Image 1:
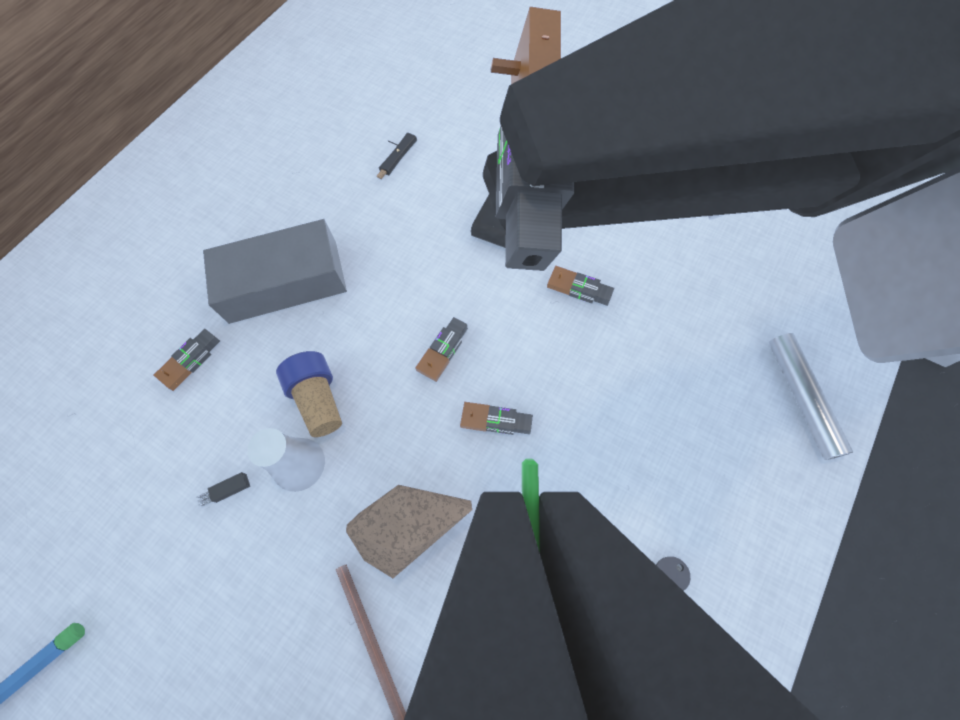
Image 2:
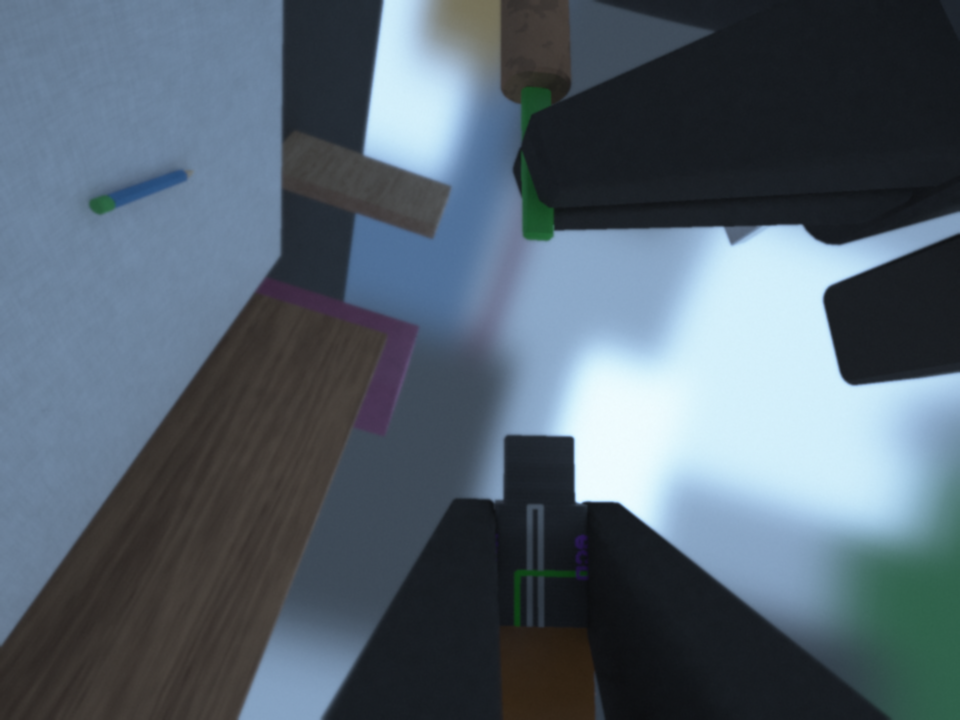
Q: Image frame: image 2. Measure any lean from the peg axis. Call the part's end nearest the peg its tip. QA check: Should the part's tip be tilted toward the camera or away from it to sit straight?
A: The tip should be tilted 1.6° toward the camera.

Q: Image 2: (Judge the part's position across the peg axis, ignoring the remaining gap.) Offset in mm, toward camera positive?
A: 1.0 mm

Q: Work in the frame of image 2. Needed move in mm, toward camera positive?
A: -1.0 mm

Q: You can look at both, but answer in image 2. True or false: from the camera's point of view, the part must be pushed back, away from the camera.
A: True
